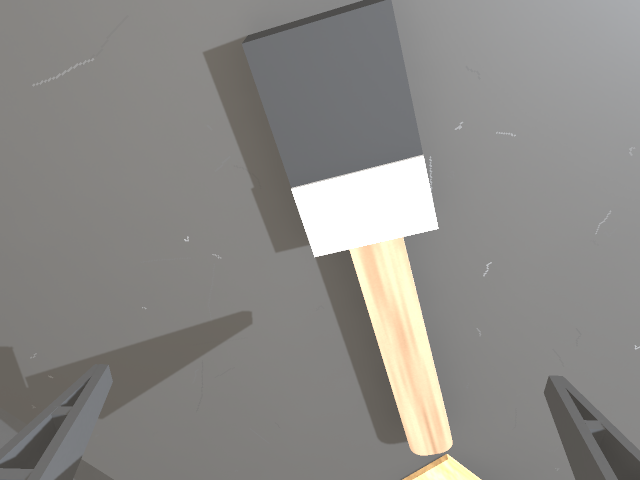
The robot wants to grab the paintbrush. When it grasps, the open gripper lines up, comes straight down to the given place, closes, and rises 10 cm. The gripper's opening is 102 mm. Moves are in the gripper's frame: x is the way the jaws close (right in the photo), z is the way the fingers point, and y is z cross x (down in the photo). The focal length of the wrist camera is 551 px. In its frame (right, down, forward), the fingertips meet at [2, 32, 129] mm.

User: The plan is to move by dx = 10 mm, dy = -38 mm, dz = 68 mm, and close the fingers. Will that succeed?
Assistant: Yes.
